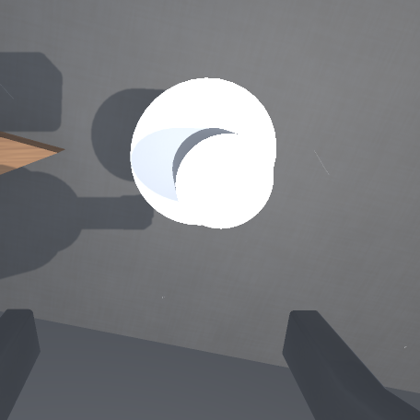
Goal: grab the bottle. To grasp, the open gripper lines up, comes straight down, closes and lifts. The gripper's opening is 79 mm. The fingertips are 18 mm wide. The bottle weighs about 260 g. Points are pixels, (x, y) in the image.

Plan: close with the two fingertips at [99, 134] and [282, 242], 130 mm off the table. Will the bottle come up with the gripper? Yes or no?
Yes
